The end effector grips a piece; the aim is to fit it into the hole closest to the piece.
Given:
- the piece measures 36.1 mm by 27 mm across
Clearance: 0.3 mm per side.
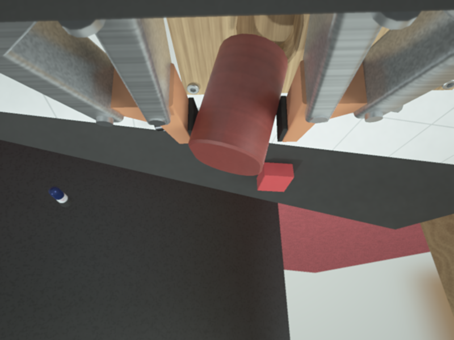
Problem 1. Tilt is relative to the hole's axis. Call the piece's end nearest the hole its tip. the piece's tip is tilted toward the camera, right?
yes
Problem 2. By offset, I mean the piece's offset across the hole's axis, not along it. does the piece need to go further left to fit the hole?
no
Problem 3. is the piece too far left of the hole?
yes
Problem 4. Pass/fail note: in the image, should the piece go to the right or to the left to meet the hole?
To the right
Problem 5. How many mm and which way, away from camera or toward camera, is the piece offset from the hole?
2.3 mm toward the camera.
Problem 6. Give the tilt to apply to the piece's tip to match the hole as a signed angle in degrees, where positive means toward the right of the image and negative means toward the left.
-17.4°
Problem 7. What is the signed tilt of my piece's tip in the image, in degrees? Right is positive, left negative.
17.4°
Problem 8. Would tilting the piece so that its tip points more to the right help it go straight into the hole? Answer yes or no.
no
